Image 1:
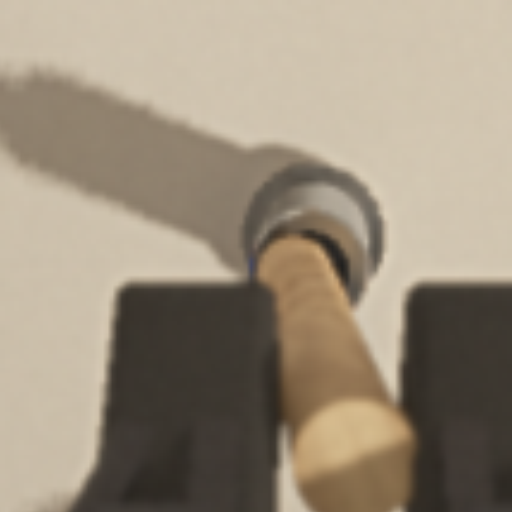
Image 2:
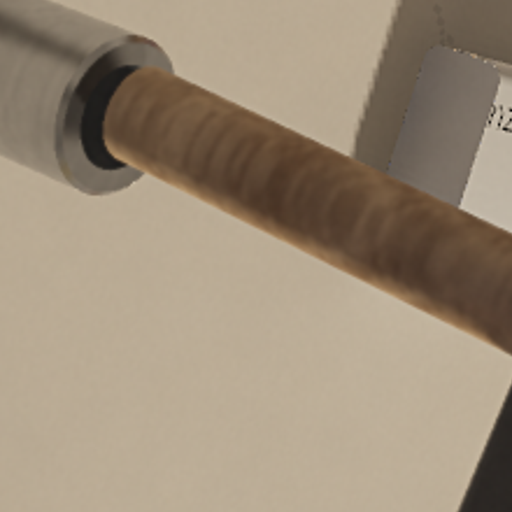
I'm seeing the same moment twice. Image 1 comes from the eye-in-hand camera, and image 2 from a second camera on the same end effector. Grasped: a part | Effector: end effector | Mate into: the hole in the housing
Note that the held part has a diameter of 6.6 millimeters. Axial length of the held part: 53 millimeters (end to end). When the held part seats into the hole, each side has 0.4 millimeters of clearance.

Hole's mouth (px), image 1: (309, 270)
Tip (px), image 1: (293, 274)
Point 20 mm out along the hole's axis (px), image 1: (304, 318)
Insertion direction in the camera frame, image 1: [0.00, 0.07, 1.00]
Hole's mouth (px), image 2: (121, 117)
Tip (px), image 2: (138, 113)
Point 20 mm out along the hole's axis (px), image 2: (343, 210)
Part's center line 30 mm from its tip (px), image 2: (501, 289)
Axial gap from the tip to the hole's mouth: 2 mm
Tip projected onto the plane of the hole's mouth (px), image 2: (114, 103)
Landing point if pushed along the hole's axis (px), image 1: (294, 269)
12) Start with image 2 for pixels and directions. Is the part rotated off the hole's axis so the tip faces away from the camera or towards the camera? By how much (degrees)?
Towards, 4.7°
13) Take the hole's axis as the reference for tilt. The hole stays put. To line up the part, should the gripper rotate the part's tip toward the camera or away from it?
Rotate the tip 4.7° away from the camera.
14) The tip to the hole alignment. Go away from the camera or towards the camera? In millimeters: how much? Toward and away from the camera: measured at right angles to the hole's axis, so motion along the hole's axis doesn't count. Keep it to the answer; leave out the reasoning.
Away, 1 mm
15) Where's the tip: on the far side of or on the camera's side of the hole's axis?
Camera's side
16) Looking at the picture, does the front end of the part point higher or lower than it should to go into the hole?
higher
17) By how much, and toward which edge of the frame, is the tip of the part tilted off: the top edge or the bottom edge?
2.8° toward the top edge
